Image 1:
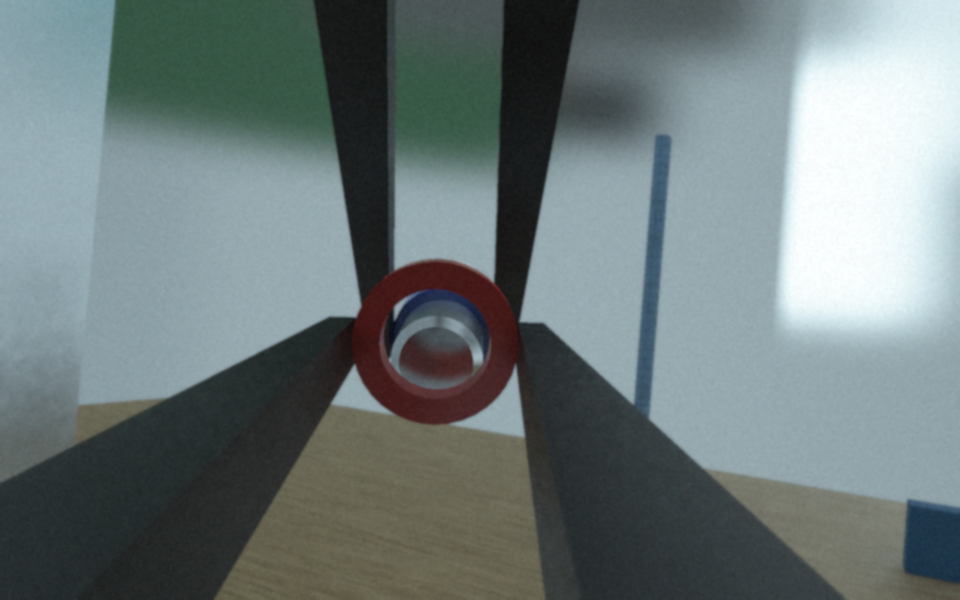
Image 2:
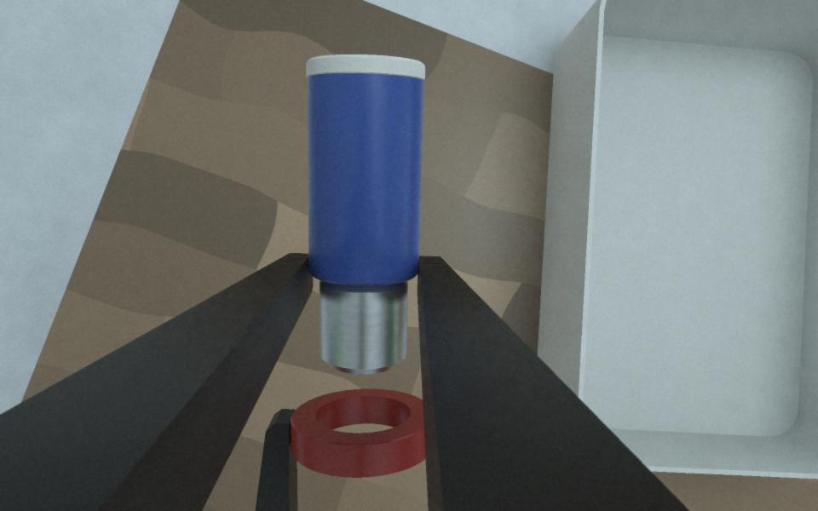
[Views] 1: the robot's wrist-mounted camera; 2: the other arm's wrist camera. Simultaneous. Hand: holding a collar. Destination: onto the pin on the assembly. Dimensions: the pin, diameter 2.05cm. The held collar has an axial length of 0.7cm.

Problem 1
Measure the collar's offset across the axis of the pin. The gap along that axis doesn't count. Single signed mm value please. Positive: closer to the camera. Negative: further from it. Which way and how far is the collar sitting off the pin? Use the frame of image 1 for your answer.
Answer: 8.2
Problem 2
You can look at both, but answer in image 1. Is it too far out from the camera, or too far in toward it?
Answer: Too far in toward the camera, 8.2 mm.
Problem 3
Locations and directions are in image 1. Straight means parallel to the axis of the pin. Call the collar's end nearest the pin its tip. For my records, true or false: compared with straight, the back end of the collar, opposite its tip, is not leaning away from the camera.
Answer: True
